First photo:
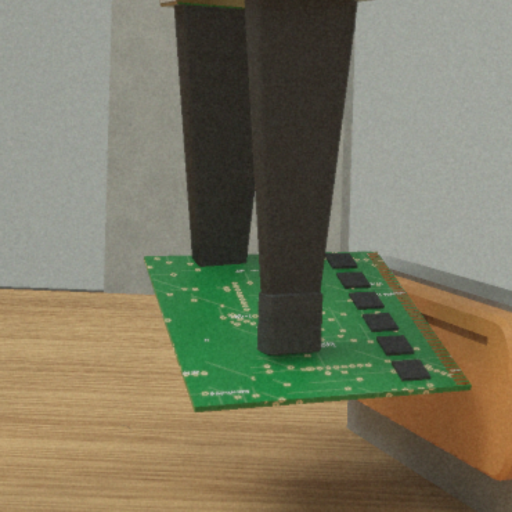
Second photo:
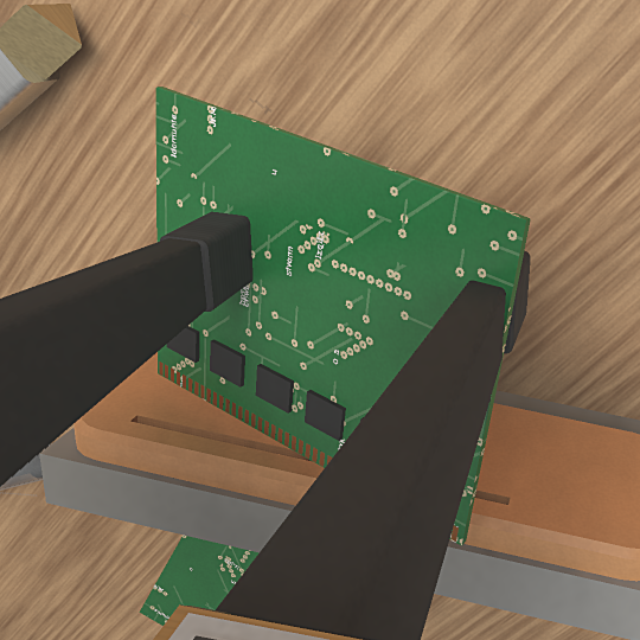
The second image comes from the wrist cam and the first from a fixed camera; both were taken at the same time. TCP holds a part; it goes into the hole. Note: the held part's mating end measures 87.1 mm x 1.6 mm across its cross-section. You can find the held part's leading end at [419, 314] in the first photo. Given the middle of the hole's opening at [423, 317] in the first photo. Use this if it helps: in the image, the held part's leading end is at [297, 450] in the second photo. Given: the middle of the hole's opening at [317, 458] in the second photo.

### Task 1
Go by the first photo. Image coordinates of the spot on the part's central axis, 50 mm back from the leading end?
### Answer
[243, 322]
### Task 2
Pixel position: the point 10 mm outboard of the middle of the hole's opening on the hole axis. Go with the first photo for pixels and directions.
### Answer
[390, 319]
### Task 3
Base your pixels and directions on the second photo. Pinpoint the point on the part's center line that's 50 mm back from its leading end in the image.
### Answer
[314, 242]
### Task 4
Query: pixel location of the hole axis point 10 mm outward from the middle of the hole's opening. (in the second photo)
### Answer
[318, 421]
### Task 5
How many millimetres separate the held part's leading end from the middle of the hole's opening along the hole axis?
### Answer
2.6 mm
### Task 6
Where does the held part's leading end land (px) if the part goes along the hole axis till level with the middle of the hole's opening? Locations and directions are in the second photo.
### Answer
[297, 460]
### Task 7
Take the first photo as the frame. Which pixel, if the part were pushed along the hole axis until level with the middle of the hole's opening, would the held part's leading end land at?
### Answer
[428, 313]
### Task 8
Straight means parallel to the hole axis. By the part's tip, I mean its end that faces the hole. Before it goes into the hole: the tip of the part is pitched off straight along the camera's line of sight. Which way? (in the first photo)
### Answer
Toward the lens
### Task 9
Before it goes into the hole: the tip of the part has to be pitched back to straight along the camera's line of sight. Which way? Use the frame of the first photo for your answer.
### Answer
Away from the lens
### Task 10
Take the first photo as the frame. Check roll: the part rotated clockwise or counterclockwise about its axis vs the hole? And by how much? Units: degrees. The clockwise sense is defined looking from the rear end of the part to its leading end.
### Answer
Clockwise, 18°
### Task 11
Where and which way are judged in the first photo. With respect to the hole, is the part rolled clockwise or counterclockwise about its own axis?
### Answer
Clockwise
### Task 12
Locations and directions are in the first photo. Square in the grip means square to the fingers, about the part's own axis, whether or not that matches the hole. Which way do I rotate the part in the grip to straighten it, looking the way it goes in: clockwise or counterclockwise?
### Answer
counterclockwise
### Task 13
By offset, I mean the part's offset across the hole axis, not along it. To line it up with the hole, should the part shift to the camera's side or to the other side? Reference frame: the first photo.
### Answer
the other side
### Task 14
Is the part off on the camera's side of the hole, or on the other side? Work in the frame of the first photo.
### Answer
the camera's side
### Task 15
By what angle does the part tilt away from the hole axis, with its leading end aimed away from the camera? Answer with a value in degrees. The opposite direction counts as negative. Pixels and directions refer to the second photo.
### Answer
1
